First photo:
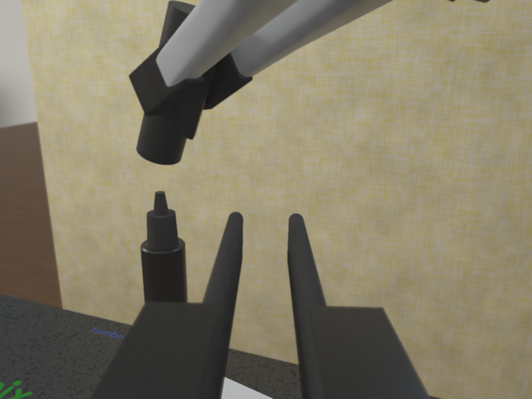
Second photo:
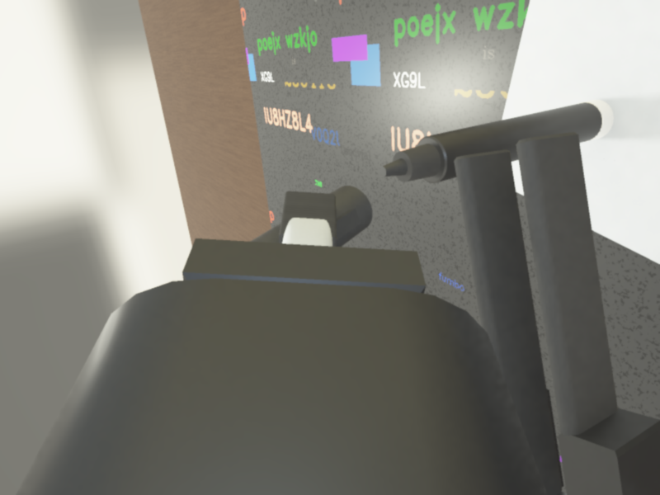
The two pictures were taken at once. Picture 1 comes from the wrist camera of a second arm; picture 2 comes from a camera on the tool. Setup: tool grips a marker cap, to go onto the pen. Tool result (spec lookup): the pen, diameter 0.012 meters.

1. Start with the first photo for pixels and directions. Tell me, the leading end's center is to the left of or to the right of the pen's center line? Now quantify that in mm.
right, 0.4 mm
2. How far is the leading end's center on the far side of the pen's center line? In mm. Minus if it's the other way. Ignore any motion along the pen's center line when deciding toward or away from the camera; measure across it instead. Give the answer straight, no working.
-9.4
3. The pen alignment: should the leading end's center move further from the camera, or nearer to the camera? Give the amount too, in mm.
further, 9.4 mm
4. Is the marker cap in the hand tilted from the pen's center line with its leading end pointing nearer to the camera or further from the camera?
further
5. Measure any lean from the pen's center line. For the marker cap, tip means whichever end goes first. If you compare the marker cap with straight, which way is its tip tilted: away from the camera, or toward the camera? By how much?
Away from the camera, 16 degrees
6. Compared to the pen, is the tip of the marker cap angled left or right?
Left.
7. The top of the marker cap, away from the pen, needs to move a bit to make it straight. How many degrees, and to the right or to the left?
15° to the left
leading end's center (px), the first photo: (158, 153)
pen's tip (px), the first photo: (159, 192)
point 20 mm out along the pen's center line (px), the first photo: (156, 139)
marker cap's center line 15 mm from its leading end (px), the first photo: (168, 114)
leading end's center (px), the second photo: (352, 207)
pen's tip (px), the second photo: (383, 171)
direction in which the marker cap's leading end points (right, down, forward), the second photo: [0.60, -0.44, 0.67]
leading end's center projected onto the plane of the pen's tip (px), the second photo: (393, 196)
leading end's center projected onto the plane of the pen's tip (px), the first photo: (161, 199)
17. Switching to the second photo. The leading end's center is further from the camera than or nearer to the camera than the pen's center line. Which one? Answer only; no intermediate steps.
nearer
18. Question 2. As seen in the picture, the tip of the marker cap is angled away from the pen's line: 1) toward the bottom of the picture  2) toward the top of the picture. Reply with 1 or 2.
2
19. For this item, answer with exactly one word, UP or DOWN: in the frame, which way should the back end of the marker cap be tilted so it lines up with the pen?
UP
